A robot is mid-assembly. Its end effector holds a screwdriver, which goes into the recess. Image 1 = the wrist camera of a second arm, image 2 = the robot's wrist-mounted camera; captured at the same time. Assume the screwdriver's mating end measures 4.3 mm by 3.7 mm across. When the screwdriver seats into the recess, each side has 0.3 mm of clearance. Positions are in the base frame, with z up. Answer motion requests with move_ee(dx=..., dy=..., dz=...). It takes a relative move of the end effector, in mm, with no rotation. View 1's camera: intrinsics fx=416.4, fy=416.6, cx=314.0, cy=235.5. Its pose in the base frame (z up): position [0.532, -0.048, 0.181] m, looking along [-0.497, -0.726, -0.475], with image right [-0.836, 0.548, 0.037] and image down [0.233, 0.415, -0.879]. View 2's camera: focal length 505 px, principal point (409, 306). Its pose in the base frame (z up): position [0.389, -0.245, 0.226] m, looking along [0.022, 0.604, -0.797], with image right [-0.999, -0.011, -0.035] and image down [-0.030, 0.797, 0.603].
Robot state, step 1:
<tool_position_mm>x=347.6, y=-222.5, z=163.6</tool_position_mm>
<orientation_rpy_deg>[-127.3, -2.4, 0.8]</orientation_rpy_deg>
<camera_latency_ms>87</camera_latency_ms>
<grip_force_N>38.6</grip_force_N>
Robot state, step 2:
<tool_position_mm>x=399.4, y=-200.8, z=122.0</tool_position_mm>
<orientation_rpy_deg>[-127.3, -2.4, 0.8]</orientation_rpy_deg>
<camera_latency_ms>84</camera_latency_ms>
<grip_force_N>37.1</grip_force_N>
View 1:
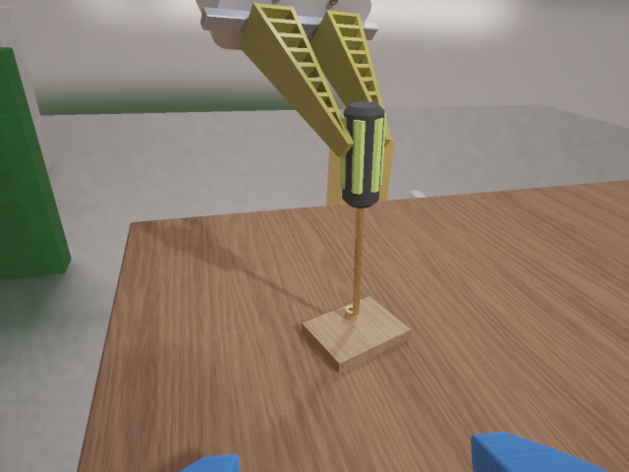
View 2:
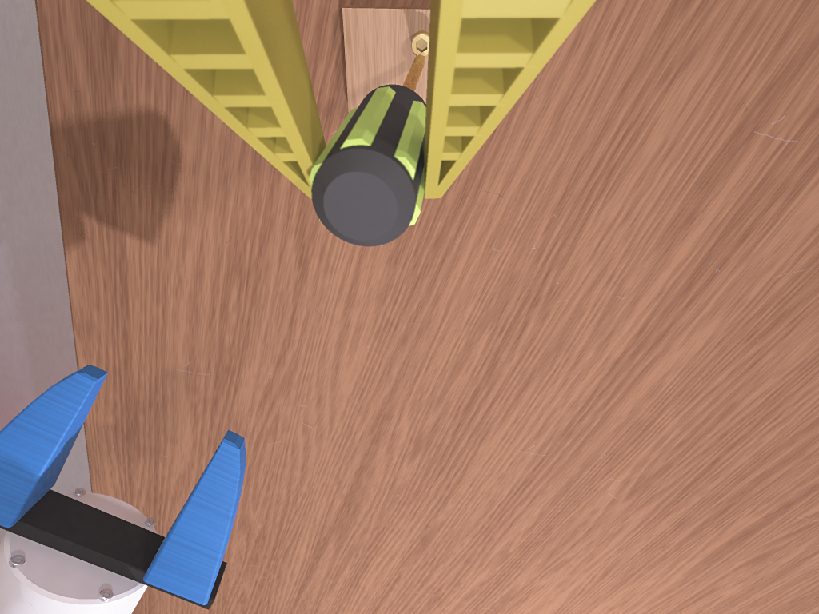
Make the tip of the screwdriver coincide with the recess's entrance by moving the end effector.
move_ee(dx=-0.5, dy=-4.9, dz=-0.3)
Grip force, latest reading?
37.1 N
